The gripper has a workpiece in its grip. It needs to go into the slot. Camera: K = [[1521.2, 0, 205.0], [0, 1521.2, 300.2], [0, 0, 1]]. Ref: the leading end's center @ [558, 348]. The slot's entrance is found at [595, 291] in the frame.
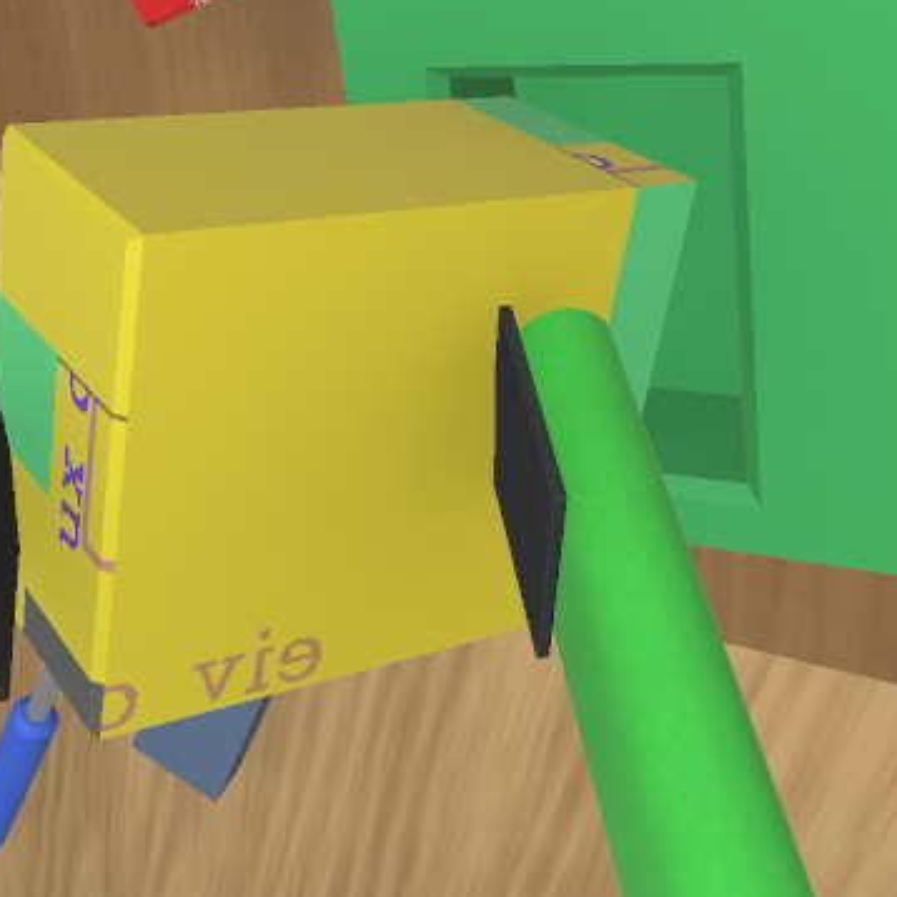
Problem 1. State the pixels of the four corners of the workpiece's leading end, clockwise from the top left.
[520, 106], [695, 186], [598, 595], [451, 476]
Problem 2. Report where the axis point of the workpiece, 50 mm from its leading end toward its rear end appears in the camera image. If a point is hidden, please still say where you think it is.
[156, 412]
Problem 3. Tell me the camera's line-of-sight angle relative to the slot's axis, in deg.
32.8°
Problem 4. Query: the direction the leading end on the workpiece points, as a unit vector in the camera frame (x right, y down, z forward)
[0.88, -0.11, 0.47]
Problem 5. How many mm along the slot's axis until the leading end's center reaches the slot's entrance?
14 mm
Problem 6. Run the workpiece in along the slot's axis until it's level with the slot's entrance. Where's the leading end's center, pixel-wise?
[595, 292]
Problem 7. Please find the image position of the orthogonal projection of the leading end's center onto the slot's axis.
[559, 347]
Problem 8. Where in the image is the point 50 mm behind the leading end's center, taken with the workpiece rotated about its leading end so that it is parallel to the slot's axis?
[376, 629]
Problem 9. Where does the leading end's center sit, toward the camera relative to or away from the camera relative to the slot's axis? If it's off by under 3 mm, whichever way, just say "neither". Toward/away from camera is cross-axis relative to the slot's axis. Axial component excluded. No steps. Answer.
neither
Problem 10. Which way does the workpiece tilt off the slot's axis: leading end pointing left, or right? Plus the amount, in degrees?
right, 34.6°
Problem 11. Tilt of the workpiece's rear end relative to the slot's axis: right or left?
left
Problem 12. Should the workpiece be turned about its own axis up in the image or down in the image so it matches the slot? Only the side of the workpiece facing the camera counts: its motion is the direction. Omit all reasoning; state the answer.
up
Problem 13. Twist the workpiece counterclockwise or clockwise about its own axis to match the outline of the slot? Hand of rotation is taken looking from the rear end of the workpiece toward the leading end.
counterclockwise
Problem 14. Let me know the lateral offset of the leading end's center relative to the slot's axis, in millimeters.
0 mm
